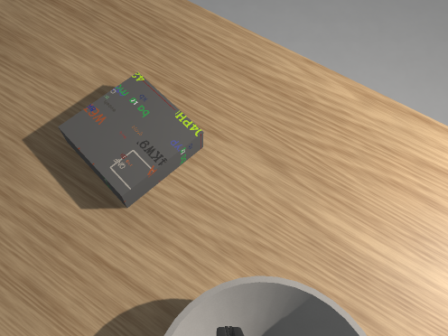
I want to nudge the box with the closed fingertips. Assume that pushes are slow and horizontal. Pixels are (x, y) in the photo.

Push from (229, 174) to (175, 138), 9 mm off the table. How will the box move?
It slides, and turns counterclockwise by about 10° (seen from above).
